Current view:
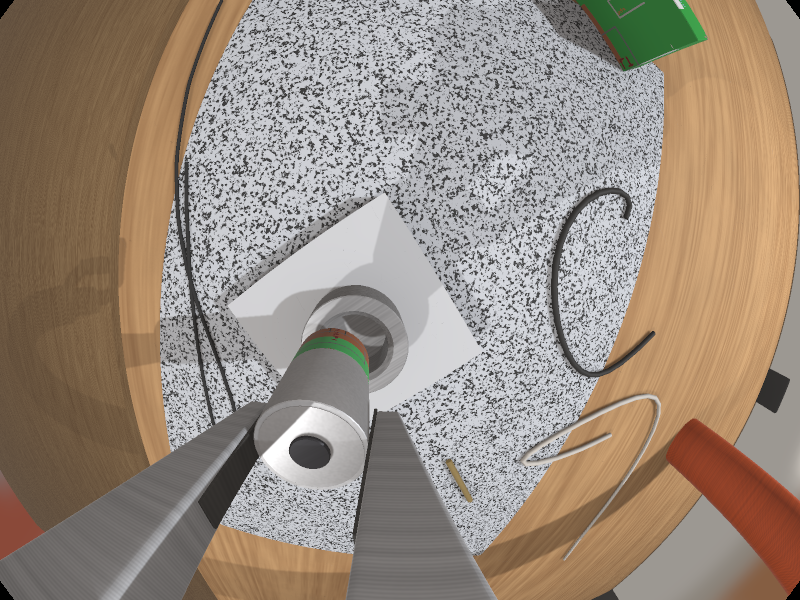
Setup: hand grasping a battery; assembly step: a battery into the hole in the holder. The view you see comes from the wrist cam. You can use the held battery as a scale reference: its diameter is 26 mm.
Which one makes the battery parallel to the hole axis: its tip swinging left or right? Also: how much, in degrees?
1.1° left

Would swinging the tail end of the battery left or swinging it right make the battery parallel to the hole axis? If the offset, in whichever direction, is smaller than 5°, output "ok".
ok

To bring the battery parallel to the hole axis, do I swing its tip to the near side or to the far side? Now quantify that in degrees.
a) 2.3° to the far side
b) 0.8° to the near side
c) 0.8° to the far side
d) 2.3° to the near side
d

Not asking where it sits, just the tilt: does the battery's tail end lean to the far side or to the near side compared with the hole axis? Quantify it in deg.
2.3° to the near side

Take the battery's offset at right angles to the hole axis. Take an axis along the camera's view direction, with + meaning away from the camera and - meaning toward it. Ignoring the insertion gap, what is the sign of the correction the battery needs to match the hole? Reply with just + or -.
-

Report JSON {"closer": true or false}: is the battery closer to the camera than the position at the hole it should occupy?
{"closer": false}

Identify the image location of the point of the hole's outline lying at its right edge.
[387, 354]

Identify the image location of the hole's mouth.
[354, 348]

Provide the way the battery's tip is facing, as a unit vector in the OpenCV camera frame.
[-0.10, -0.20, 0.98]

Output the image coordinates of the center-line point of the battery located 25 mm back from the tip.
[324, 395]

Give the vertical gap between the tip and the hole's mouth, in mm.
8.8

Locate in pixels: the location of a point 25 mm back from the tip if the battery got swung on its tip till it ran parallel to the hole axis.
[325, 399]

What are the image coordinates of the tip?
[333, 362]

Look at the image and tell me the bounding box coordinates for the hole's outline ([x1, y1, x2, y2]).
[320, 316, 388, 378]

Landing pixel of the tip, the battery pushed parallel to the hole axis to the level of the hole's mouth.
[335, 352]

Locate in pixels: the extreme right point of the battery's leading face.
[368, 367]

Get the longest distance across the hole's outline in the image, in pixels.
68

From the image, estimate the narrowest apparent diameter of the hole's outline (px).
62
